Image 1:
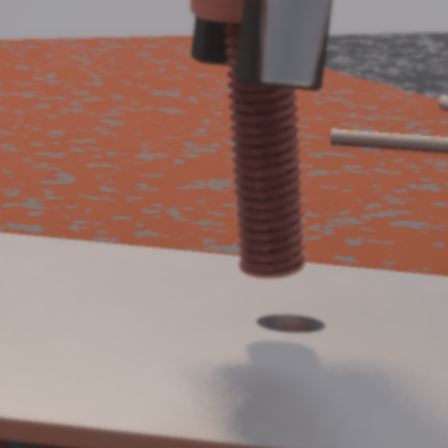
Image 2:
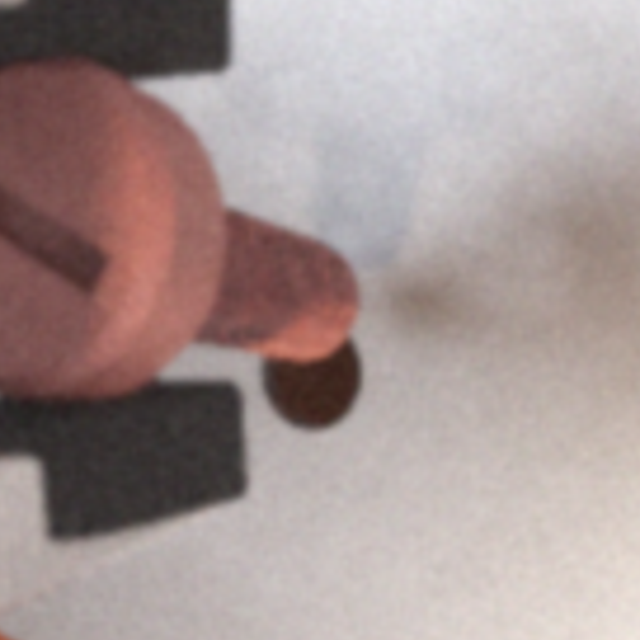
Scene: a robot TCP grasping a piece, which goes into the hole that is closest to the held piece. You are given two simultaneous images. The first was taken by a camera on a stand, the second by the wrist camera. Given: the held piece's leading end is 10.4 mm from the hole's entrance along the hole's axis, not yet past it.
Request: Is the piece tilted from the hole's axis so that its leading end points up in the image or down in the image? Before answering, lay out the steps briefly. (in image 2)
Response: Leading end at (306, 299)
30 mm back along its center line: (149, 257)
If it were straight, that would be at (94, 301)
The difference has a component of 39.8 px up in the image
At about 15.53 px/mm, that's 39.8 / 15.53 = 2.6 mm
Its tail end leans asin(2.6 / 30) = 5° that way, so its leading end points down in the image
=> Down
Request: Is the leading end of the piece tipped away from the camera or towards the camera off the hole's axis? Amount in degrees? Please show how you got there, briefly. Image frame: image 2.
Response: Leading end at (306, 299)
30 mm back along its center line: (149, 257)
If it were straight, that would be at (94, 301)
The difference has a component of 53.3 px towards the camera
At about 12.31 px/mm, that's 53.3 / 12.31 = 4.3 mm
Its tail end leans asin(4.3 / 30) = 8° that way, so its leading end points away from the camera
=> Away, 8 degrees
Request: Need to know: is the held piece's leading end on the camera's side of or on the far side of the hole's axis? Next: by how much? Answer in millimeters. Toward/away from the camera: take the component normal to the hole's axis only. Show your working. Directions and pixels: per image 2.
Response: Image 2: leading end at (306, 299), hole at (310, 372)
Image 1: leading end at (272, 267), hole at (290, 323)
Let g be the gap along the axis, d the offset away from image 2's camera, and s the offset downward in image 2
s ≈ -6.2 mm
In image 2 it looks -0.3 mm out along the axis: 0.47 g + 0.88 d + 0.04 s = -0.3
In image 1 it looks 7.9 mm out along the axis: 0.96 g + 0.09 d + 0.25 s = 7.9
Solving: g = 10.4 mm, d = -5.6 mm
=> Camera's side, 5.6 mm
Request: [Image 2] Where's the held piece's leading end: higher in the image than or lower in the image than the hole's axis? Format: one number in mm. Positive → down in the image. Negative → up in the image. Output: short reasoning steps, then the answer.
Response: Leading end at (306, 299), hole at (310, 372)
Gap along the axis ≈ 10.4 mm
Pushed straight in, it lands at (361, 299)
Its miss has a component of 70.6 px up in the image
Scale that way ≈ 11.36 px/mm
Offset = 70.6 / 11.36 = 6.2 mm
=> -6.2
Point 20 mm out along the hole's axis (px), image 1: (299, 194)
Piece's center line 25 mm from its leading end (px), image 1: (263, 104)
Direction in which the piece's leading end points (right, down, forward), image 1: [0.05, 0.95, 0.31]
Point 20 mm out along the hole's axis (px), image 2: (192, 384)
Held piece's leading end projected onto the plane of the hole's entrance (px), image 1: (267, 335)
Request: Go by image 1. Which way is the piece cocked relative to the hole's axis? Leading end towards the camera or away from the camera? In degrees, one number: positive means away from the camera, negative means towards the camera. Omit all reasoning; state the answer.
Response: 7
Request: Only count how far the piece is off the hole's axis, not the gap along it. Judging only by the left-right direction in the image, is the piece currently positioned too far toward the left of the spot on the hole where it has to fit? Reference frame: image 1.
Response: Yes
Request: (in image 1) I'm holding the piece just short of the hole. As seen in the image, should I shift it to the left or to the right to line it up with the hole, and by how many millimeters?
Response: To the right, 3.3 mm
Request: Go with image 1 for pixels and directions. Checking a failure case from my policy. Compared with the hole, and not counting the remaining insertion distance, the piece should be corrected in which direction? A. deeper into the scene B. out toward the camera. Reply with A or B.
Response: A
